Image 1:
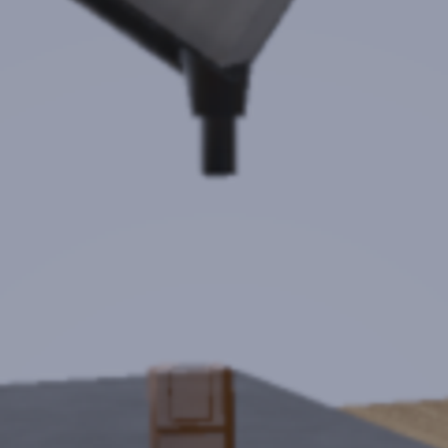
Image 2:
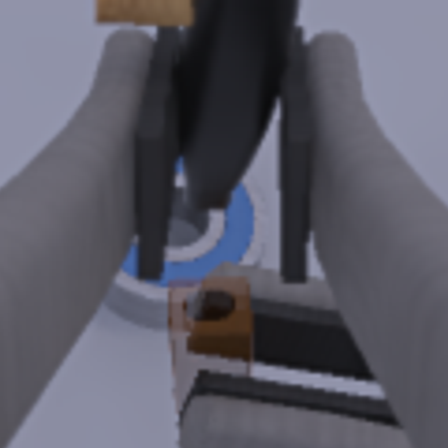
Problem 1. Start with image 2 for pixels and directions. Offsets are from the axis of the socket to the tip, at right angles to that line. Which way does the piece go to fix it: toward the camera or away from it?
Toward the camera, 3.7 mm.
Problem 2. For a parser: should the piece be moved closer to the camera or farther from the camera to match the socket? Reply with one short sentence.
It should be moved closer to the camera.
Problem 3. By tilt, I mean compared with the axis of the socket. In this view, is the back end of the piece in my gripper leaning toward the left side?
No
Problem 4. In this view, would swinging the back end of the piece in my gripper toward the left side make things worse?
No
